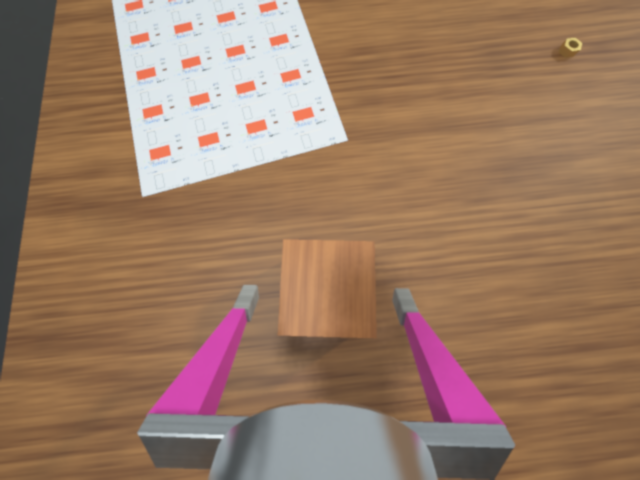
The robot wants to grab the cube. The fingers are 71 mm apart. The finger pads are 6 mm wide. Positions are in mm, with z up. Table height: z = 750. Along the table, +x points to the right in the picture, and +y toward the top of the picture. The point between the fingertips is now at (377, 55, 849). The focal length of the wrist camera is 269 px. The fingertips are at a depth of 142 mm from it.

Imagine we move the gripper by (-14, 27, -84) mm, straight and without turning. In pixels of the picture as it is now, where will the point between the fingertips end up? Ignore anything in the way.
(308, 264)

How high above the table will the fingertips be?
14 mm

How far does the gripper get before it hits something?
About 36 mm
